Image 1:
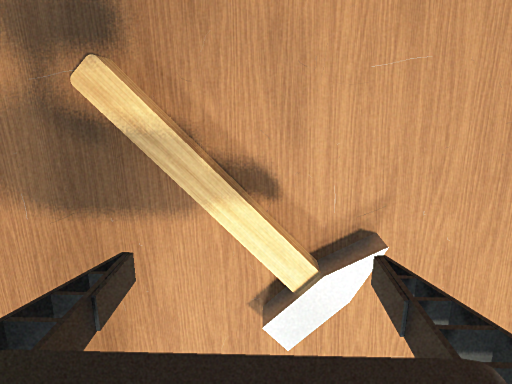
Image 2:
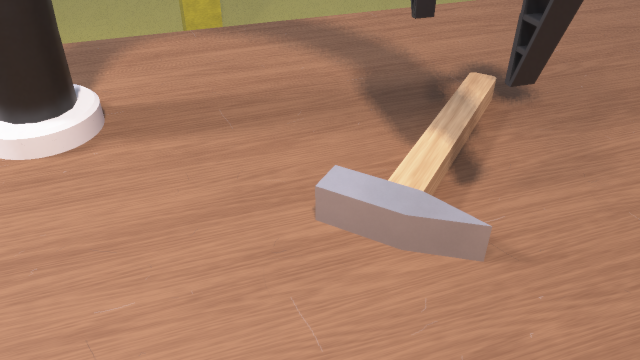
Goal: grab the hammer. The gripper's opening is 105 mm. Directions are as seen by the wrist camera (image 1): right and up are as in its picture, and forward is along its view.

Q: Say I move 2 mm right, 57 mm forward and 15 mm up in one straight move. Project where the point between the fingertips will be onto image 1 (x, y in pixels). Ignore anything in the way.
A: [256, 222]

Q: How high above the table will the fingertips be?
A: 33 mm

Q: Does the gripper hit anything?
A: No.

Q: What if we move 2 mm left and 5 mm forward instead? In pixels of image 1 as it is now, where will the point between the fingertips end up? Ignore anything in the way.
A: [248, 265]
